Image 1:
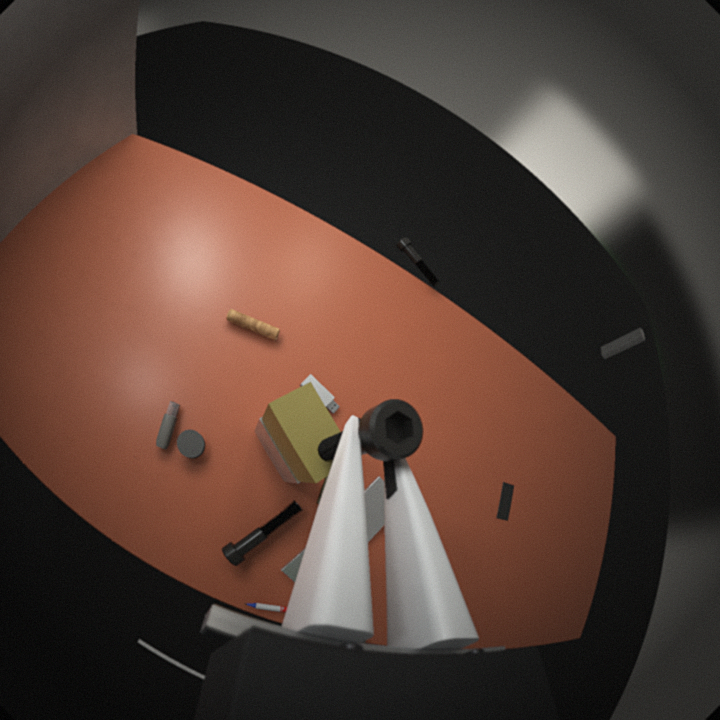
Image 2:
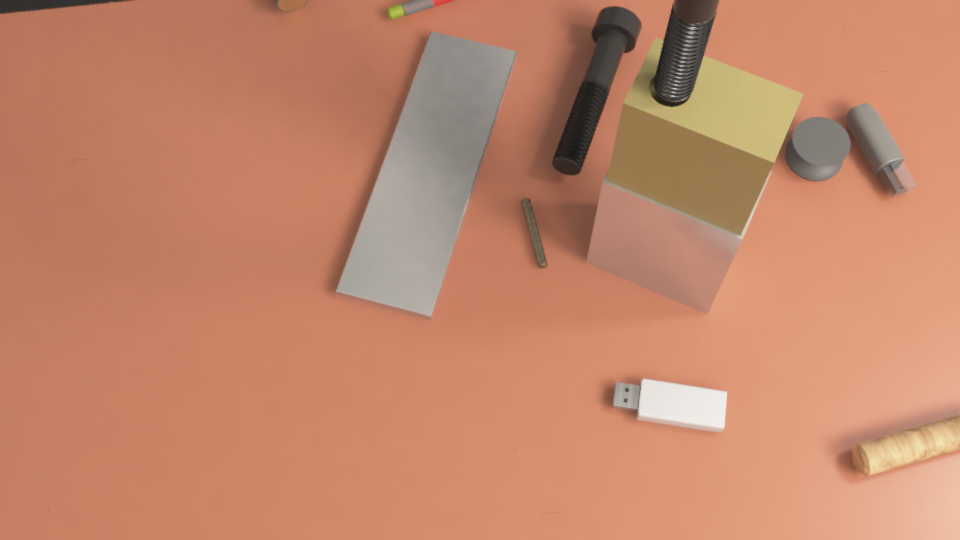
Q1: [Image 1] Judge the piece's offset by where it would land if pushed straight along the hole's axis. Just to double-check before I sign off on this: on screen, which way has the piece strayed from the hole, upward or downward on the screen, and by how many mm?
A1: Upward, 0.8 mm

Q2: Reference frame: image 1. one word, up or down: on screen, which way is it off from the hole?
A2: up
